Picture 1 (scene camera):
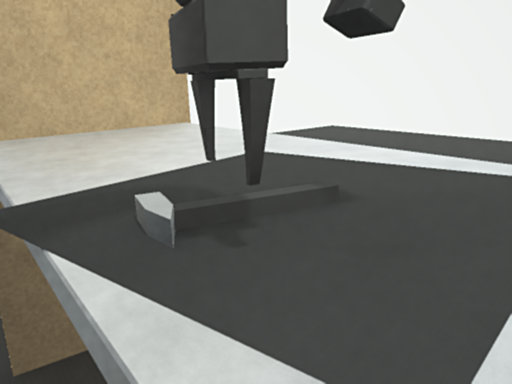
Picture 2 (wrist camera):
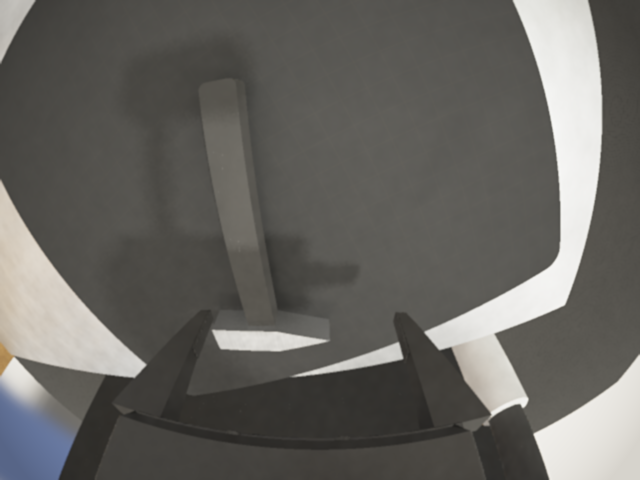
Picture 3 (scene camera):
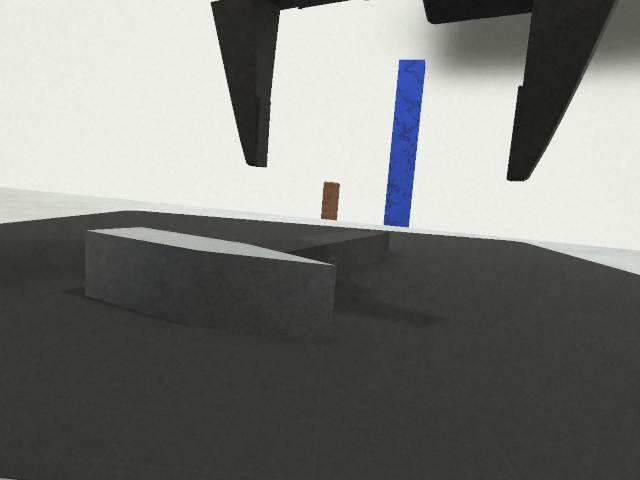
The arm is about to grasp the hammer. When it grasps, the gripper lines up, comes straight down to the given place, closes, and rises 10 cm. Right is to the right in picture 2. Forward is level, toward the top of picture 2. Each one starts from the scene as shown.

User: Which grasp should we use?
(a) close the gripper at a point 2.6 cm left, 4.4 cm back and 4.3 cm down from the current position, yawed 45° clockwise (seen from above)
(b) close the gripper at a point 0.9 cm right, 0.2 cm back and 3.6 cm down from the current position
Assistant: (a)
